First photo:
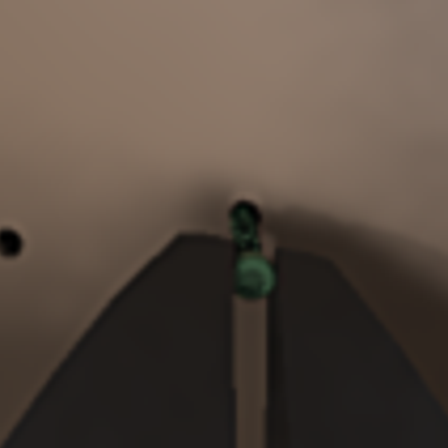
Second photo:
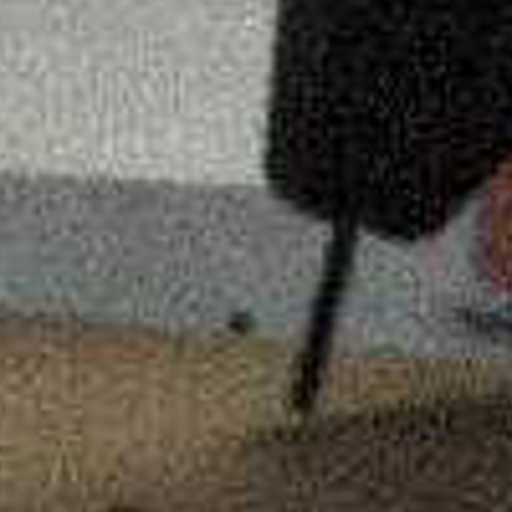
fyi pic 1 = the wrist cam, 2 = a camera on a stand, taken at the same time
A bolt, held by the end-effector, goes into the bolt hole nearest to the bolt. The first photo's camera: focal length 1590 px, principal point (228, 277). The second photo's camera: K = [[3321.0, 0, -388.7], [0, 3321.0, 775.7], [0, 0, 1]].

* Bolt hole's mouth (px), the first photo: (245, 215)
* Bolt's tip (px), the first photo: (242, 218)
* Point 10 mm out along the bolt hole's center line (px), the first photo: (221, 239)
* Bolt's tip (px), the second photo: (299, 413)
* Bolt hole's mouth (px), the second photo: (299, 432)
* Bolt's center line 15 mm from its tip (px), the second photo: (347, 223)
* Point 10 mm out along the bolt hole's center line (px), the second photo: (305, 305)
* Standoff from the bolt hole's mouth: 1.5 mm
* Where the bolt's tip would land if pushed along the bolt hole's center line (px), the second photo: (298, 432)
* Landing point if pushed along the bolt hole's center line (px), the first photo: (245, 214)

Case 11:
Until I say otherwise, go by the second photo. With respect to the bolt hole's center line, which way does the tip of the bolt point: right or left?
Left

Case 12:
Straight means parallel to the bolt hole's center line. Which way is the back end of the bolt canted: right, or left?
It's canted right.

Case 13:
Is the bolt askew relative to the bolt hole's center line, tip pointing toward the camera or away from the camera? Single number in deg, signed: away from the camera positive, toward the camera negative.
-13

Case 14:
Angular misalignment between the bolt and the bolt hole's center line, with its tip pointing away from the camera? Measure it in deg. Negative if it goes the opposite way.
-13

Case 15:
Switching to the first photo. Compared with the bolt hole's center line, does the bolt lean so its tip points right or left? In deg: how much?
Left, 17°
